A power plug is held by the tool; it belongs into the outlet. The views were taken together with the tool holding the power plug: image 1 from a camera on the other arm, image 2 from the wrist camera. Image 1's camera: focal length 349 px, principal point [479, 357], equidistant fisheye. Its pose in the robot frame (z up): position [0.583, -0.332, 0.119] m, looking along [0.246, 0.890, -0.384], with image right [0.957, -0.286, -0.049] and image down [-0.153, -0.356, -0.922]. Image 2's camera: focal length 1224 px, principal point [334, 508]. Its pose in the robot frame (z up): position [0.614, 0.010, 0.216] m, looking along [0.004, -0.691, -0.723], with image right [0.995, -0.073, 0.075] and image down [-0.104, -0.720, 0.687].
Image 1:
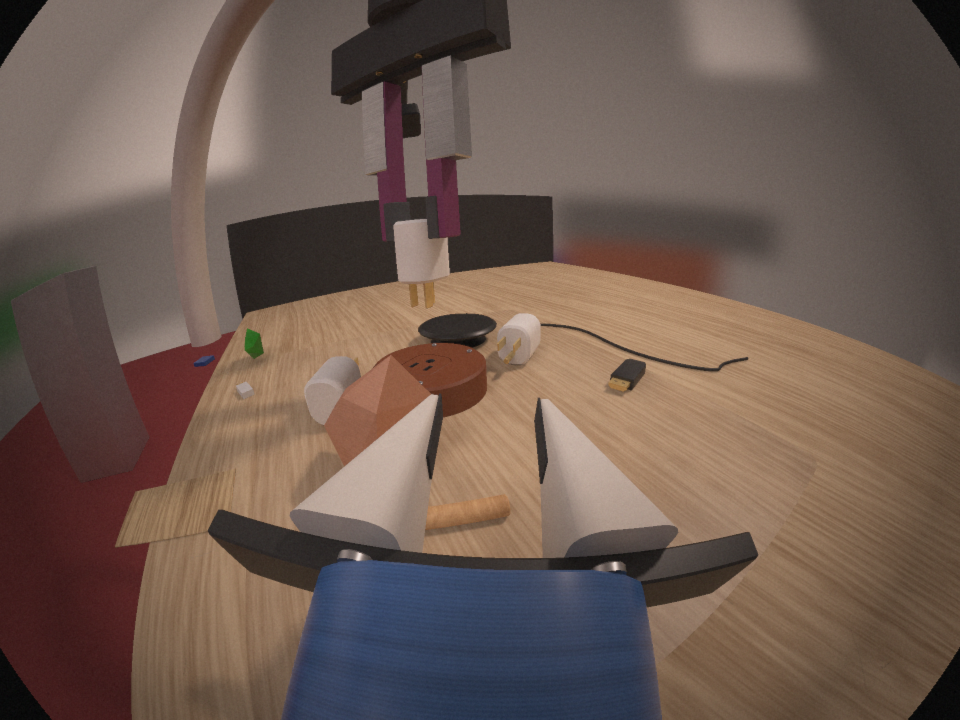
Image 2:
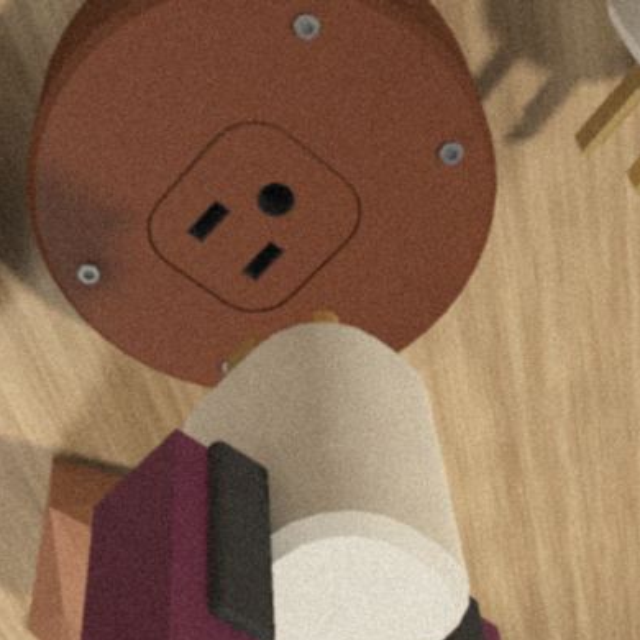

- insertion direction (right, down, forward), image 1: [0.05, 0.92, 0.38]
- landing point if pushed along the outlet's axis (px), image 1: [432, 361]
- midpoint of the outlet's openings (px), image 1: [425, 363]
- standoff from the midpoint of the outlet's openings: 41.8 mm
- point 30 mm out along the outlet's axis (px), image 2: [259, 319]
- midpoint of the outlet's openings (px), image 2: [254, 222]
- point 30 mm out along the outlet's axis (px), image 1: [420, 323]
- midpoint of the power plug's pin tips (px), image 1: [426, 305]
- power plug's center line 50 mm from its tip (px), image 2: [319, 583]
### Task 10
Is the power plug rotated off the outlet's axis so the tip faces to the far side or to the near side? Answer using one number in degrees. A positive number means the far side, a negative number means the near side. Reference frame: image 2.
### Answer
1
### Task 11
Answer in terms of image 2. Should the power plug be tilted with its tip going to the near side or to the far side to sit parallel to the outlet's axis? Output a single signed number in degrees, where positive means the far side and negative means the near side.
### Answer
-1
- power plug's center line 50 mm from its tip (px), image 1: [420, 231]
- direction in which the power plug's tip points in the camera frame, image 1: [0.05, 0.93, 0.37]
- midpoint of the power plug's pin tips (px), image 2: [296, 346]
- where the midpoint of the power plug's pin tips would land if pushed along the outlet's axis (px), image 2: [284, 207]
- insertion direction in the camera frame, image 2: [-0.07, -0.69, 0.72]
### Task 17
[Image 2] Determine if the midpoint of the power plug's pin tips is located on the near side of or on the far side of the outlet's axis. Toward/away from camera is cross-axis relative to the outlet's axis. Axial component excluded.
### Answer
near side
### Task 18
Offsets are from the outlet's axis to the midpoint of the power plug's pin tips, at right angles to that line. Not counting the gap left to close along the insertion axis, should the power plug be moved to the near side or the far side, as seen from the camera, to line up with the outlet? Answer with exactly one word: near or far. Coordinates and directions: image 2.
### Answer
far
